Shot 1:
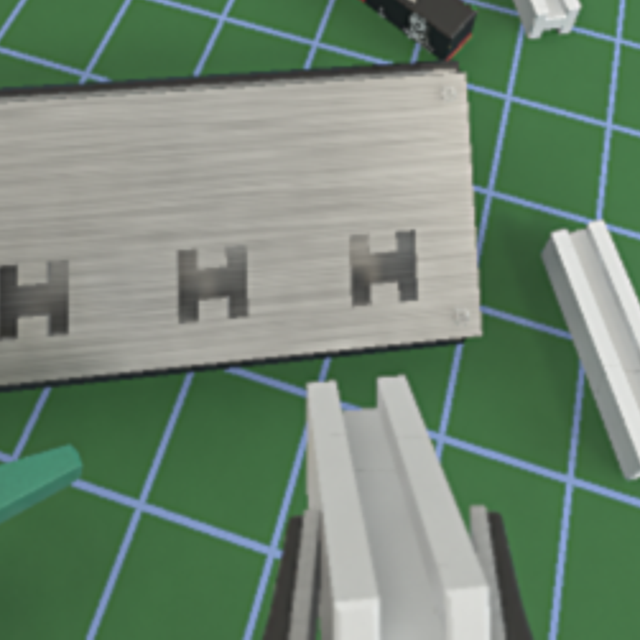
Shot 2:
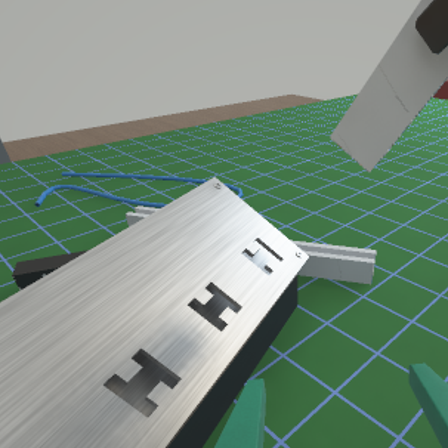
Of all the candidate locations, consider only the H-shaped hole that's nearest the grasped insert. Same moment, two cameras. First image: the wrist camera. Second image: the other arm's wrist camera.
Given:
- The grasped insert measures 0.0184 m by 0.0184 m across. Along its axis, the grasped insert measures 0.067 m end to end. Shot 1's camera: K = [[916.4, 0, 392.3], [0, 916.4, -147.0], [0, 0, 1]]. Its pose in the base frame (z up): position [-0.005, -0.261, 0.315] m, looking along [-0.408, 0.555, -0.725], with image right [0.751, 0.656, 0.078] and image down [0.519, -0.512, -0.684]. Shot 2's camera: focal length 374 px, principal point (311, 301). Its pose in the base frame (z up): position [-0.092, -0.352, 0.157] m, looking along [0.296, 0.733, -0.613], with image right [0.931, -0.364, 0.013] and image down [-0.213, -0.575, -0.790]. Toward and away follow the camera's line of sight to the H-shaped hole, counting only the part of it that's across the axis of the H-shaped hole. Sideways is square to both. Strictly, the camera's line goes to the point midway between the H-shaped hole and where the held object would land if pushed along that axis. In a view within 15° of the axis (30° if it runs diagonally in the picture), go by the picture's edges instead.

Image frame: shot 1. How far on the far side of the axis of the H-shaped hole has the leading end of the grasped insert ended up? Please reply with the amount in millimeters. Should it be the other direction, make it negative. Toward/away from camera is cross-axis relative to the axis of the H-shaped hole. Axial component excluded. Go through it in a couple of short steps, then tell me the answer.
Shot 1: tip at (356, 431), H-shaped hole at (383, 267)
Shot 2: tip at (356, 149), H-shaped hole at (263, 256)
Let g be the gap along the axis, d the offset away from shot 1's camera, and s the offset to the right in shot 1
s ≈ -16.1 mm
In shot 1 it looks 23.3 mm out along the axis: 0.29 g + 0.95 d + 0.1 s = 23.3
In shot 2 it looks 51.9 mm out along the axis: 0.75 g + 0.12 d + 0.65 s = 51.9
Solving: g = 83.0 mm, d = 0.9 mm
=> 0.9
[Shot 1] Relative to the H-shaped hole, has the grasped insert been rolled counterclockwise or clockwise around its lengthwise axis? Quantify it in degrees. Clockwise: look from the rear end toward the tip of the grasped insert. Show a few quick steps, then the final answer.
Across its tip, its midline runs from (310, 435) to (402, 428)
Matched to the H-shaped hole, that would run from (310, 437) to (401, 426)
So it's rolled about 2° clockwise
=> 2° clockwise
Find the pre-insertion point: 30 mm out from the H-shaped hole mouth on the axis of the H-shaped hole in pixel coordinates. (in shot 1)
(398, 302)
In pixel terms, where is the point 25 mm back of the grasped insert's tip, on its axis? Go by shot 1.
(372, 500)
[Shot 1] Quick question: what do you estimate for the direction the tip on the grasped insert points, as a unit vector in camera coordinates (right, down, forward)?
[-0.14, 0.18, 0.97]
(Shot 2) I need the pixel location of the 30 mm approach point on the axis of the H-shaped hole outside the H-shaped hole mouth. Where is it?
(290, 219)
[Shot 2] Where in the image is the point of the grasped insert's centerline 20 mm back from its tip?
(392, 101)
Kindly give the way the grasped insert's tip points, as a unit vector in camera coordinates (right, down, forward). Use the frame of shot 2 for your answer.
[-0.52, 0.54, 0.66]
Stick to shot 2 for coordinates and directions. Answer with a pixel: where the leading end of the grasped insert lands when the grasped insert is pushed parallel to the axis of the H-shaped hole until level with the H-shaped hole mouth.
(257, 277)
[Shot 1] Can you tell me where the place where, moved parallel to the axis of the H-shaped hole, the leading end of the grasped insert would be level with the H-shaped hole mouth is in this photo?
(329, 293)
